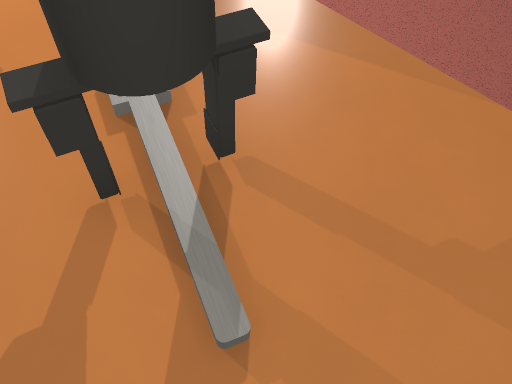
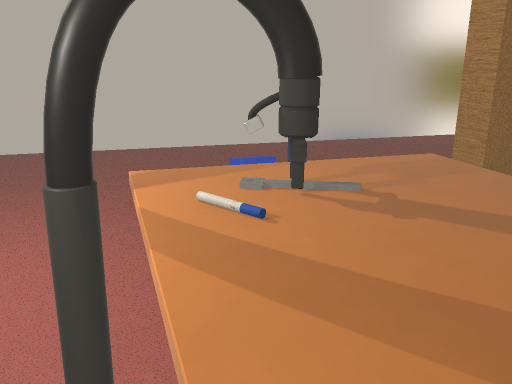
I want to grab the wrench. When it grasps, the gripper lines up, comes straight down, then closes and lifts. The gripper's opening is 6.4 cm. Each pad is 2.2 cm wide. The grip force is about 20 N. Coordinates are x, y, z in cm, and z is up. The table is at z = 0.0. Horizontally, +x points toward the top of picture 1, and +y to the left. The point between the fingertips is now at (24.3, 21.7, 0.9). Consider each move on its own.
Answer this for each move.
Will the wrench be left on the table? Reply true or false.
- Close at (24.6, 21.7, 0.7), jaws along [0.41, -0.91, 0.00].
false
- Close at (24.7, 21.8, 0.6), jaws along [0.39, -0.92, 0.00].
false
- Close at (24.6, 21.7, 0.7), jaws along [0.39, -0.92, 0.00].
false
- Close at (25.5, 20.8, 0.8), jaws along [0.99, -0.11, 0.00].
true
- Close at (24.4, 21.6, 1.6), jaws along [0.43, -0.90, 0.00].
true
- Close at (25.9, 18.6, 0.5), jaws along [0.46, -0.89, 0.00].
true
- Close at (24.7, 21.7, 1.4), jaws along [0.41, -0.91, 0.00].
true
